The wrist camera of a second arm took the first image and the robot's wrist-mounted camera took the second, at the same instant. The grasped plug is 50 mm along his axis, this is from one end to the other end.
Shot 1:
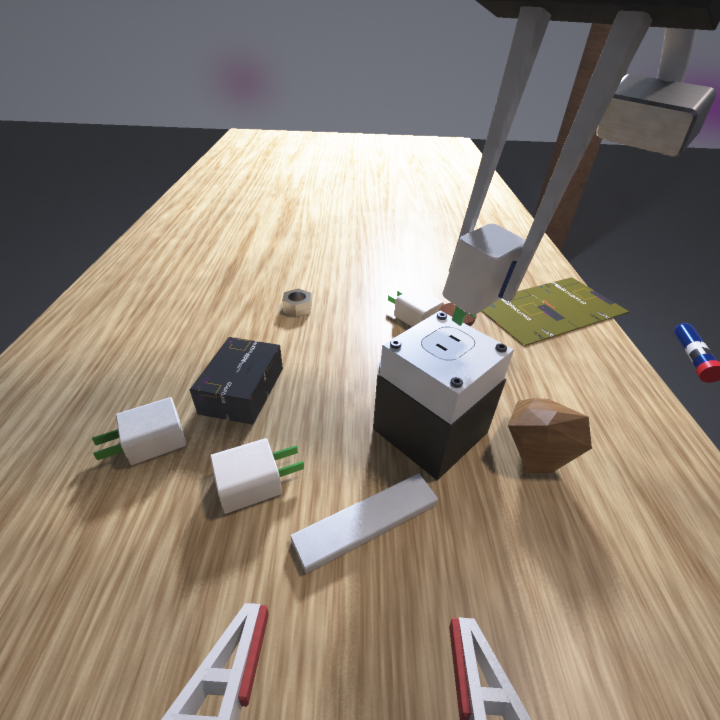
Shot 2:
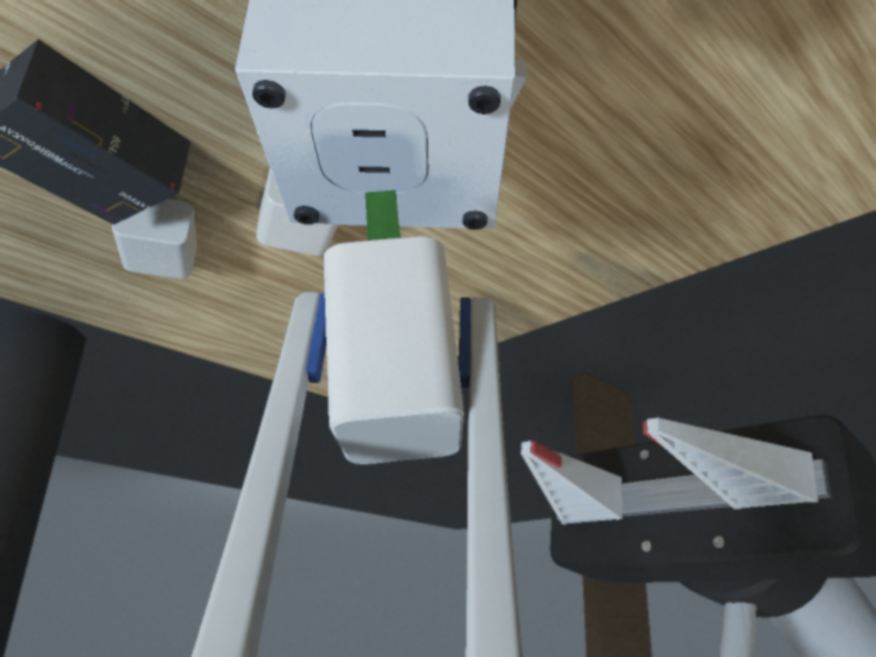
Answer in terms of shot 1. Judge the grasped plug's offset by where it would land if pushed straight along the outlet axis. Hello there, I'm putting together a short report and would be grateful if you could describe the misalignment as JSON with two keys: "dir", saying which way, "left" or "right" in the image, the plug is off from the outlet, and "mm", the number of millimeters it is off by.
{"dir": "right", "mm": 5}
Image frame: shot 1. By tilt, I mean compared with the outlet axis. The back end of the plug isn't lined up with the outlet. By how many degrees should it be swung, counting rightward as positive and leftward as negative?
-7°
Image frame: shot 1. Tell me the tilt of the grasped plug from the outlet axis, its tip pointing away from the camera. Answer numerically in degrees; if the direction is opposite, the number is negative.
4
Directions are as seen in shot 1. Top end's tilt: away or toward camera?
toward
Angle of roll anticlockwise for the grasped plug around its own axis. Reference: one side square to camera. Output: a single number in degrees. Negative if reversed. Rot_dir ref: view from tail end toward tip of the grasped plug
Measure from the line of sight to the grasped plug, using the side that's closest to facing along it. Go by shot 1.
-24
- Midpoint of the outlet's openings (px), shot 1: (448, 342)
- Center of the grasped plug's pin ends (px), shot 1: (463, 318)
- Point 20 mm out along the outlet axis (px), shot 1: (454, 314)
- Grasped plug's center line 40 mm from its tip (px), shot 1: (487, 257)
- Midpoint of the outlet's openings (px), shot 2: (371, 152)
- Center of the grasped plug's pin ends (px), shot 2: (383, 209)
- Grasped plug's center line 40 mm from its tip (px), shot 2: (397, 389)
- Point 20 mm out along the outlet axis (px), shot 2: (364, 228)
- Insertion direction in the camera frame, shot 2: [0.03, -0.91, 0.42]
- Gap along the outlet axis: 18 mm
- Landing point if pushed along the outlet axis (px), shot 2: (388, 142)
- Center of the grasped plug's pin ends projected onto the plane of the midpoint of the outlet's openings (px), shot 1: (457, 343)
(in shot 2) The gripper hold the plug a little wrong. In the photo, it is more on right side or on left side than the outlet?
Right side
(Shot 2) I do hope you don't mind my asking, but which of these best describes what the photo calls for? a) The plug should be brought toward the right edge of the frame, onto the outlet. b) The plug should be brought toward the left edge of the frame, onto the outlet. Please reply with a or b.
b
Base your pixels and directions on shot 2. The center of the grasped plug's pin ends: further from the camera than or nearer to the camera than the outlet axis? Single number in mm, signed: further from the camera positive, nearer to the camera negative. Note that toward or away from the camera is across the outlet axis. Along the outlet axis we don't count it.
-4
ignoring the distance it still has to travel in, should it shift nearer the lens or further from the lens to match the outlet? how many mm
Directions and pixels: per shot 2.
further from the lens, 4 mm
